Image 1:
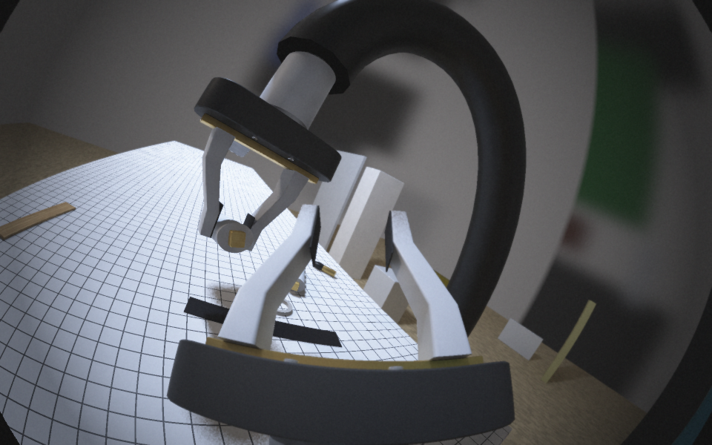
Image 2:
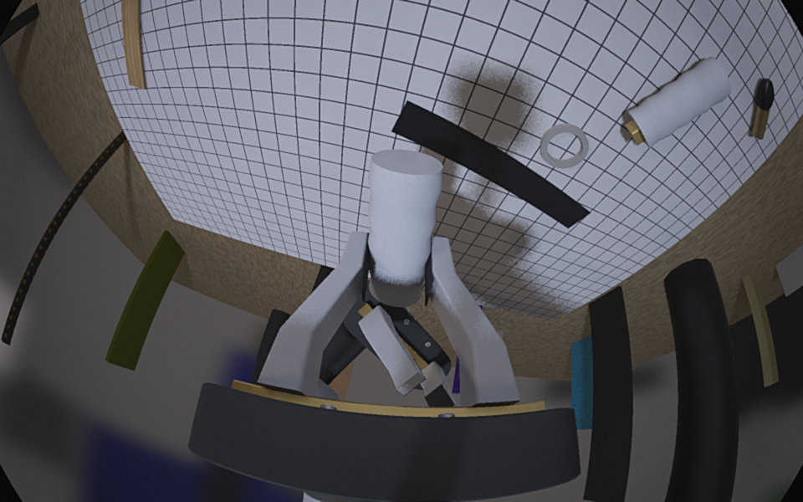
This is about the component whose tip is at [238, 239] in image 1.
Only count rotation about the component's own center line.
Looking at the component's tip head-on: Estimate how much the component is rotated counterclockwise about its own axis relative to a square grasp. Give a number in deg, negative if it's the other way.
14.3
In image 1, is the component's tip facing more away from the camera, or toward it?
toward
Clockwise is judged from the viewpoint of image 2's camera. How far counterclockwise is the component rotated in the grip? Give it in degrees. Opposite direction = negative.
-14.3
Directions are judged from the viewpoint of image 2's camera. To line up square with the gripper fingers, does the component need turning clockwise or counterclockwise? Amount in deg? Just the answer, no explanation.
counterclockwise, 14.3°
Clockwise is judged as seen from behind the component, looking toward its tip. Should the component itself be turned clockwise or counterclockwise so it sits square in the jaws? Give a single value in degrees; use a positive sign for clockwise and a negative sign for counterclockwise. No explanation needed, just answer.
-14.3
